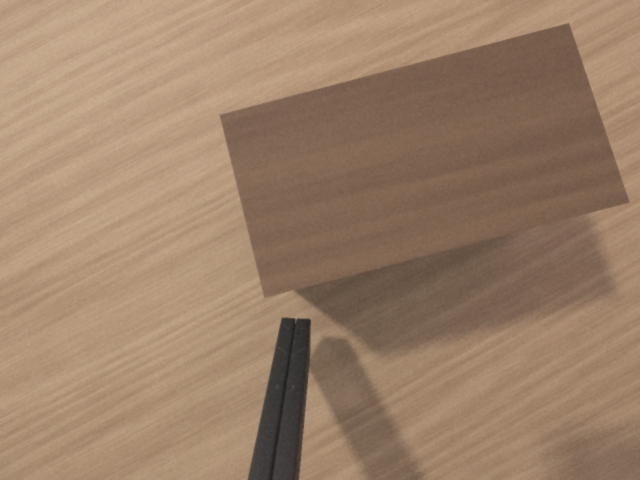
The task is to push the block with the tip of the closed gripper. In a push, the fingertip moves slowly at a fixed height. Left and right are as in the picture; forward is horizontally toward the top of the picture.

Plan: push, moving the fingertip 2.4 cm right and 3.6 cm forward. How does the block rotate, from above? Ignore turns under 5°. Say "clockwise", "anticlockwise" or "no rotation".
clockwise

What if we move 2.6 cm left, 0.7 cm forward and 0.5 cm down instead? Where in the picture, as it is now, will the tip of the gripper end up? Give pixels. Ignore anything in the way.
[224, 312]

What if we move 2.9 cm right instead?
[383, 336]
